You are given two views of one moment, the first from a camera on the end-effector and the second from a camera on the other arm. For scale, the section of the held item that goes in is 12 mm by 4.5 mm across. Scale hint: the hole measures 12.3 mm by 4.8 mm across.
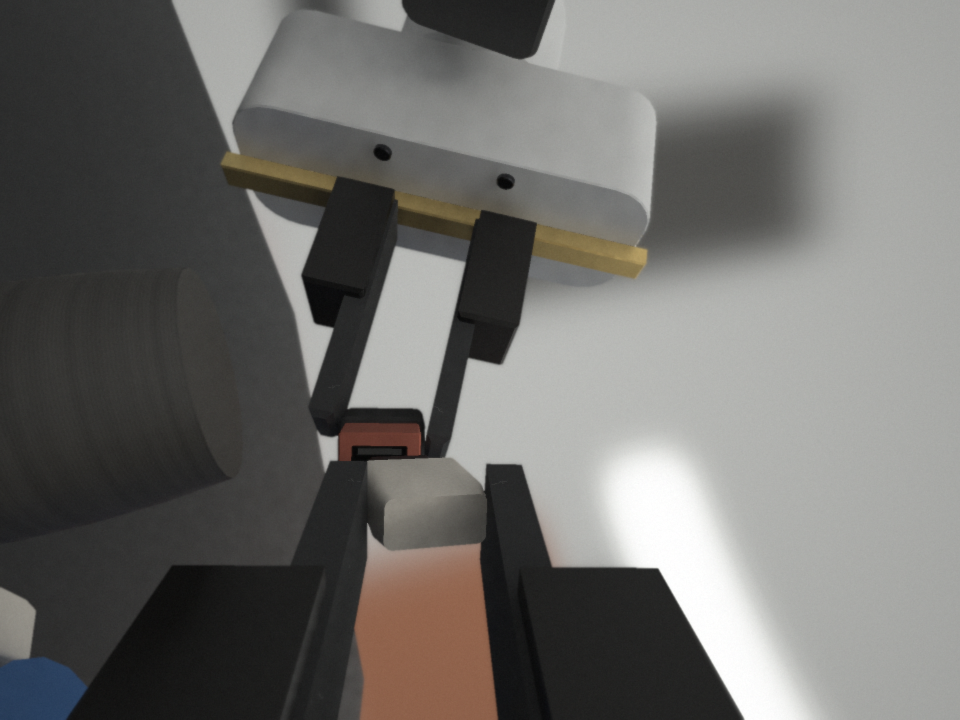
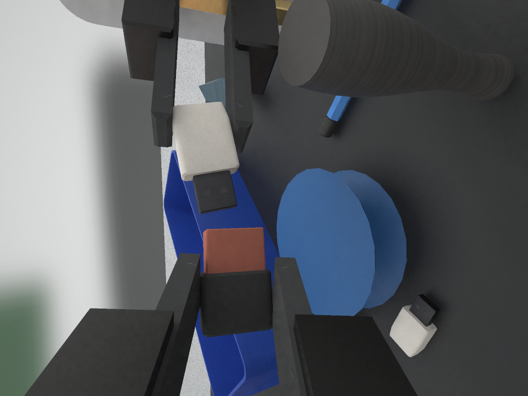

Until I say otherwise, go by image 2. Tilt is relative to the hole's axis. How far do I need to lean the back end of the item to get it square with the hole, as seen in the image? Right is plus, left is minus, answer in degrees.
10°
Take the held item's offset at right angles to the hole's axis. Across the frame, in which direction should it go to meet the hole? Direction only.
right
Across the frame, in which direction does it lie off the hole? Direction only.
left
